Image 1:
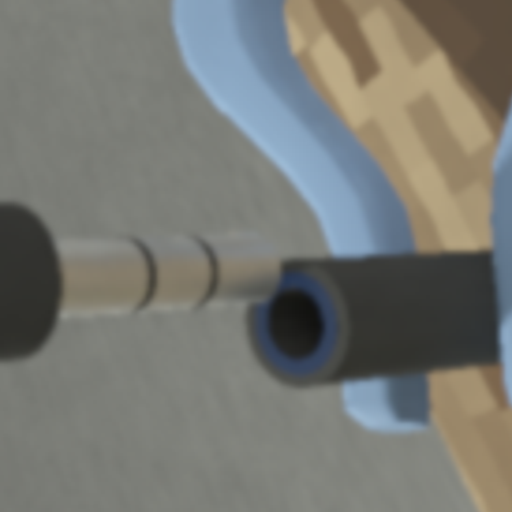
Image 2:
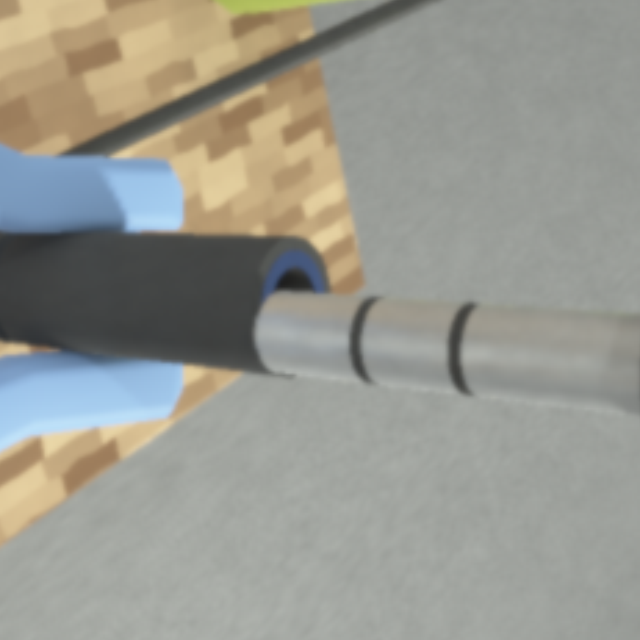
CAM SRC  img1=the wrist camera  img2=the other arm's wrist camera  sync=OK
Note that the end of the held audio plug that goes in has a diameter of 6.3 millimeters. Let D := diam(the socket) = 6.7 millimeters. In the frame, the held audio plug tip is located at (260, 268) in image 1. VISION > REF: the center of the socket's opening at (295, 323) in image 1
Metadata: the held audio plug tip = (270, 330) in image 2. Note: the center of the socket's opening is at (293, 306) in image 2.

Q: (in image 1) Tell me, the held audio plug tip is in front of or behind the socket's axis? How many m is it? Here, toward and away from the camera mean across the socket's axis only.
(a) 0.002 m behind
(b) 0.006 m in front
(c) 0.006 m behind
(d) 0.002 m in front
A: a
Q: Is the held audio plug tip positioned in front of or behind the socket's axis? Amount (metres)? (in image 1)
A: Behind, 0.002 m
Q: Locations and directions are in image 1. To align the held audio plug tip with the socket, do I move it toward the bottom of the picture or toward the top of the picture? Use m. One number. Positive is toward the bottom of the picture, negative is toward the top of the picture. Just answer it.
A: +0.005
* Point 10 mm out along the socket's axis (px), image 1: (219, 329)
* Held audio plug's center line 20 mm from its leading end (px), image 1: (100, 276)
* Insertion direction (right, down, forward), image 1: [0.82, 0.00, 0.57]
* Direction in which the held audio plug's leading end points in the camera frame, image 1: [0.82, 0.00, 0.57]
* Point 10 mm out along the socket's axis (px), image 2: (403, 314)
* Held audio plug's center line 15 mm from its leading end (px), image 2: (448, 346)
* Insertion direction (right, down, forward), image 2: [-0.73, 0.00, 0.68]
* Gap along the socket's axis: 0.001 m
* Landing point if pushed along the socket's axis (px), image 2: (255, 329)
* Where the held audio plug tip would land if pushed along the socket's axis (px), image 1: (271, 267)
